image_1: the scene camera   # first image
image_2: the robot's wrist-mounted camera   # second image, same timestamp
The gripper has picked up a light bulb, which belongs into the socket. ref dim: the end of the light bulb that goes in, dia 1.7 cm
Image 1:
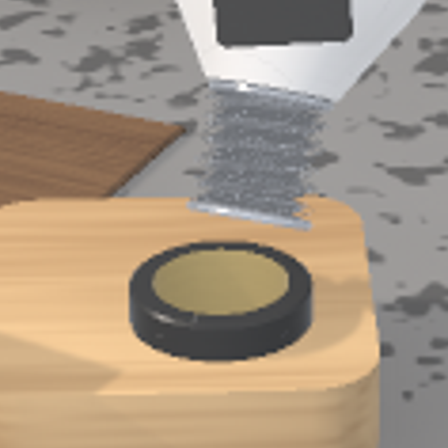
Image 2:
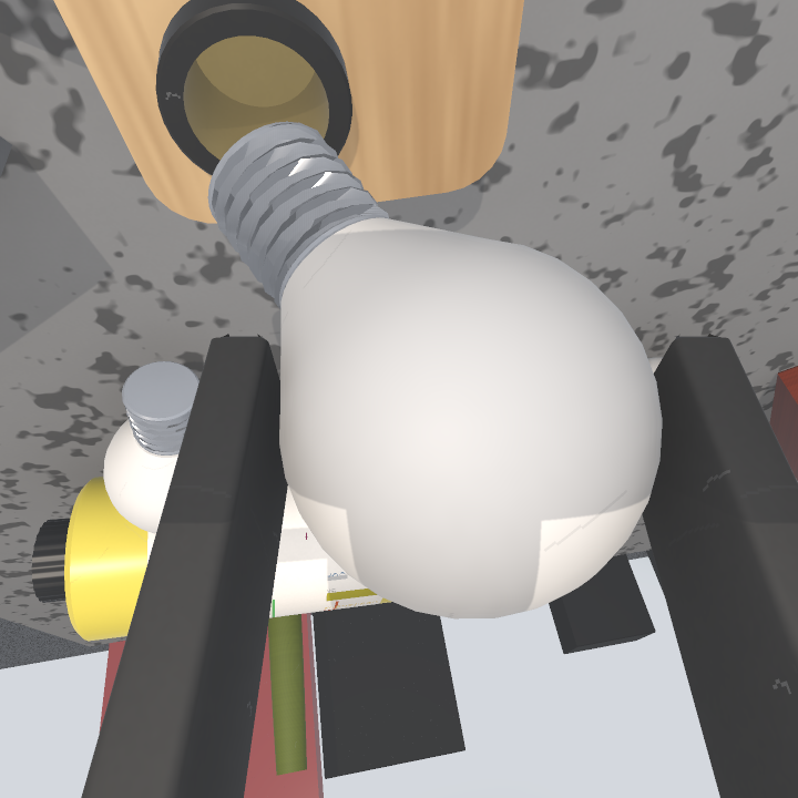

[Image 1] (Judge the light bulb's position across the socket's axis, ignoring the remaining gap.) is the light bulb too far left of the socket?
no
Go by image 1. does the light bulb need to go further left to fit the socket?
yes
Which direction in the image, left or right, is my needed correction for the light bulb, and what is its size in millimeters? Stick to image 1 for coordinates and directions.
Left, 3.7 mm
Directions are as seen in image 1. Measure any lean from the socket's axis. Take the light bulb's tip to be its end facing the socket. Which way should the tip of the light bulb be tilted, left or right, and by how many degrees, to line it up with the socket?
Right, 11 degrees
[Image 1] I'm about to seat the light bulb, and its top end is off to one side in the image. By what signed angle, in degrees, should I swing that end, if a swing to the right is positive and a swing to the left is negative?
-11°
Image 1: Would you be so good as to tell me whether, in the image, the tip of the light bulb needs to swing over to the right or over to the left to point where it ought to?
It needs to swing 11° over to the right.
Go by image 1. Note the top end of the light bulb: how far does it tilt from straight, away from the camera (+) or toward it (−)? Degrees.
27°
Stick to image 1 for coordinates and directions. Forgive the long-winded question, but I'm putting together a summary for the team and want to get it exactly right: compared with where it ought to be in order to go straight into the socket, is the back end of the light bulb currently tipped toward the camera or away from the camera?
Away
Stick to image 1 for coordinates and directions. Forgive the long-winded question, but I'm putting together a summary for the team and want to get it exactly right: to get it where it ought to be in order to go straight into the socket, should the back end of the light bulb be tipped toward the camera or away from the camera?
Toward
